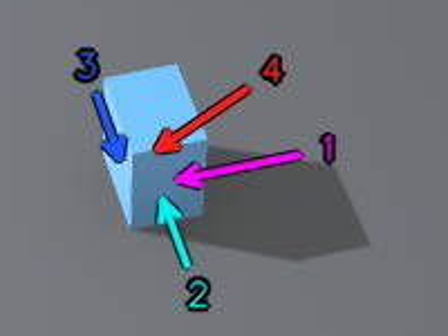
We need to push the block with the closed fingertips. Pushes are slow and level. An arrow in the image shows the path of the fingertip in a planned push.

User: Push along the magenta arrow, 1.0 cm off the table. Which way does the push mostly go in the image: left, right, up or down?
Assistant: left

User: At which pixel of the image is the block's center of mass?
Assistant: [153, 146]

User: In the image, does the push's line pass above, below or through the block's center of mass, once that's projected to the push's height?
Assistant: Below it

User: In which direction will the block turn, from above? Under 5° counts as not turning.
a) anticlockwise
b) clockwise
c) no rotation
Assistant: b
